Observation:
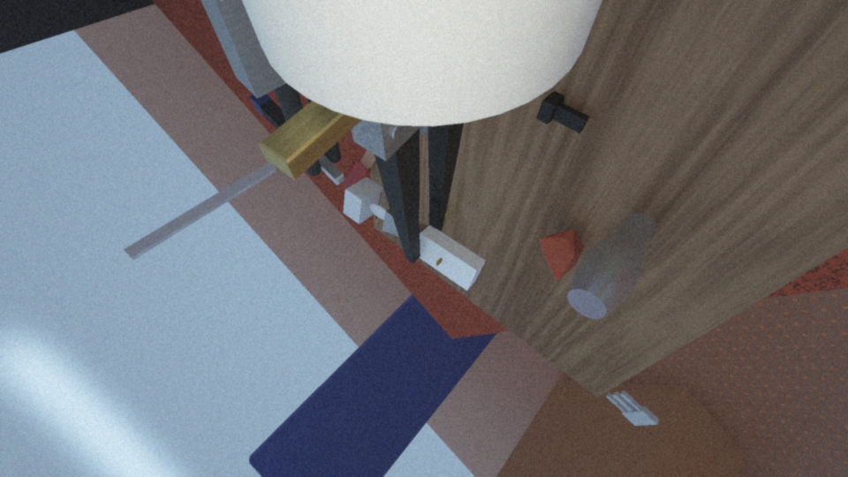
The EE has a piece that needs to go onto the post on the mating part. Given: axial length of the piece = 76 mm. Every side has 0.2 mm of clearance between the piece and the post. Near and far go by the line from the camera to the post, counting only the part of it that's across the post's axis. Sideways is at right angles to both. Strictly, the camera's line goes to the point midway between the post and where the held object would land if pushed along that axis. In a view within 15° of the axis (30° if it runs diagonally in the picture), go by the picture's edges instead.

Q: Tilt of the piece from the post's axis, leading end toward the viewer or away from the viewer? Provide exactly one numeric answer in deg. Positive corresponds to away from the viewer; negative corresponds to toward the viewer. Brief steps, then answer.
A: If it were straight, the piece would be seen about 58° from end-on
It's seen about 62° from end-on
Its rear end leans 62 - 58 = 4° away from the viewer, so its leading end points toward the viewer
=> -4
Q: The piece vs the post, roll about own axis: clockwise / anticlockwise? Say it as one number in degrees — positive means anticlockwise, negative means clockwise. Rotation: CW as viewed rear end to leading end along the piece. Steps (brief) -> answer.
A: Across its leading end, its midline runs from (343, 201) to (365, 188)
Matched to the post, that would run from (344, 205) to (365, 184)
So it's rolled about 21° clockwise
=> -21
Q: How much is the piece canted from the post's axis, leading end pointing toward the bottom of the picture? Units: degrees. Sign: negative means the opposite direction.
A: +10
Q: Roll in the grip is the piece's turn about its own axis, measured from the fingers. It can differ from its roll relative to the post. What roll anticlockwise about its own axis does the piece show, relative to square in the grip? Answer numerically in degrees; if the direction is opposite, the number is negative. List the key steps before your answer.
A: Across its leading end, its midline runs from (343, 201) to (365, 188)
Square in the fingers, that would run from (344, 205) to (365, 184)
So it's rolled about 21° clockwise
=> -21
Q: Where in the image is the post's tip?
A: (341, 180)
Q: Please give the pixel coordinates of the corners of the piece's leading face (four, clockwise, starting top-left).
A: (344, 189), (367, 175), (363, 200), (342, 213)
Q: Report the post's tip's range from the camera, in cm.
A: 21.2 cm
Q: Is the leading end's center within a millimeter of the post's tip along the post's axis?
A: No
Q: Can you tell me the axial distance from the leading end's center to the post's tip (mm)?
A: 11.4
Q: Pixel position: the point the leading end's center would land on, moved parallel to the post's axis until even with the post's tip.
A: (341, 181)
